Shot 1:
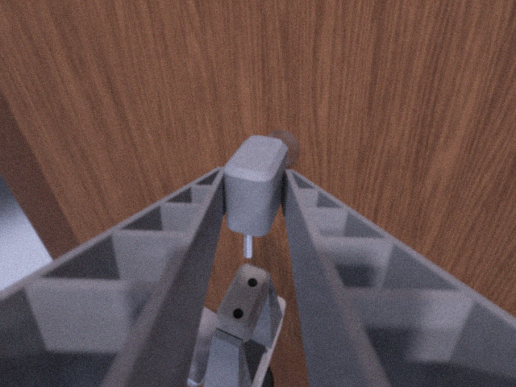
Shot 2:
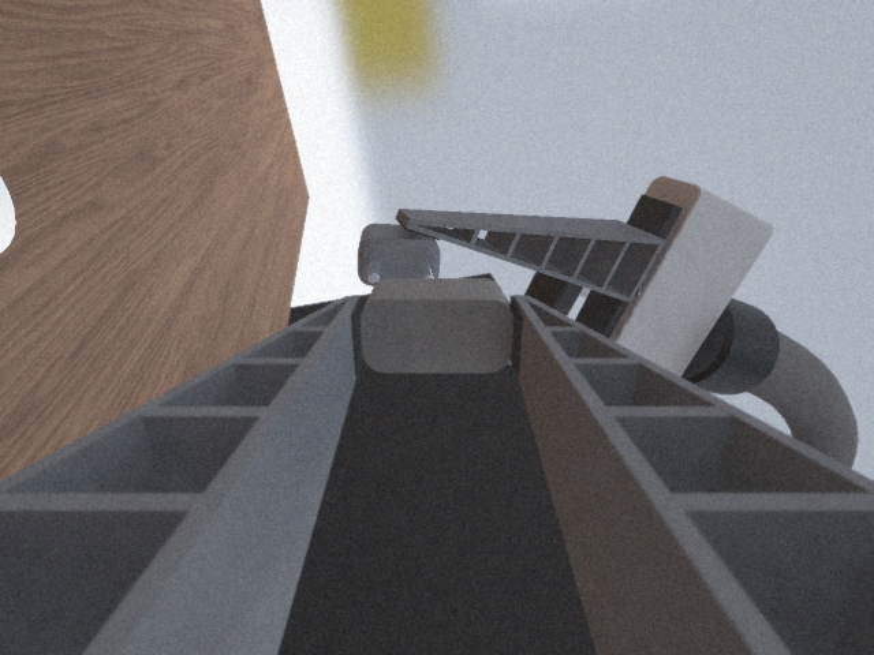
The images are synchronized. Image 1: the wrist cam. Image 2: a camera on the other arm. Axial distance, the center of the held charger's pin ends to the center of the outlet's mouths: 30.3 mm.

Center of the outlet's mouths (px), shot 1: (245, 297)
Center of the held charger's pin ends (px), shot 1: (254, 241)
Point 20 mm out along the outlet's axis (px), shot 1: (245, 278)
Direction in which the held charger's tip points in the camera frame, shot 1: [-0.03, 0.79, 0.61]
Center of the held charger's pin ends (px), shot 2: (400, 280)
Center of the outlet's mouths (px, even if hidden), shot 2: (446, 314)
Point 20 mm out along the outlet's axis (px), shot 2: (445, 293)
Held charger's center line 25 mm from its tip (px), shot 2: (398, 260)
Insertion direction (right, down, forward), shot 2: [0.00, 0.37, -0.93]
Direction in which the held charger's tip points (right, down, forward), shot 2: [0.10, 0.40, -0.91]
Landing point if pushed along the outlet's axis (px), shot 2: (392, 309)
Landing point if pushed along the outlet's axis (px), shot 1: (253, 272)
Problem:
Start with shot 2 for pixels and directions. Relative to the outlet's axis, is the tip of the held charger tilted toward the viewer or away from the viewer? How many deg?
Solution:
1° away
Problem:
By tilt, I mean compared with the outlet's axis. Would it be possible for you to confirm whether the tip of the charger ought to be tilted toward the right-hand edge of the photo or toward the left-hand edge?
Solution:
It ought to be tilted toward the left-hand edge.
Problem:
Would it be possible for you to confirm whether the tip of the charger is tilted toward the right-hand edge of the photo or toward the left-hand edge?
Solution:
It is tilted toward the right-hand edge.
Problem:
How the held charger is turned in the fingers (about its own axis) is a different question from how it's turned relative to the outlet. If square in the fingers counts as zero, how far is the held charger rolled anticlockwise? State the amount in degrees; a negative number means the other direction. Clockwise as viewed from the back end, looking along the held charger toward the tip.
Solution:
-17
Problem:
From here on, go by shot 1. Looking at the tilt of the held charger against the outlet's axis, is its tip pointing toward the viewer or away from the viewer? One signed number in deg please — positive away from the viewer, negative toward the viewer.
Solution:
-6
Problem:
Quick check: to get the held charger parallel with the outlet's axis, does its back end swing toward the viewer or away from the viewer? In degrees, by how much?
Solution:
6° toward
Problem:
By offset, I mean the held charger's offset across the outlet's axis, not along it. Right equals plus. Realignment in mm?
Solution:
-4.4 mm
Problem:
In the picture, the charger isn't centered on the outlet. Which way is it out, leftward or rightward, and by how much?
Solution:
Rightward, 4.4 mm
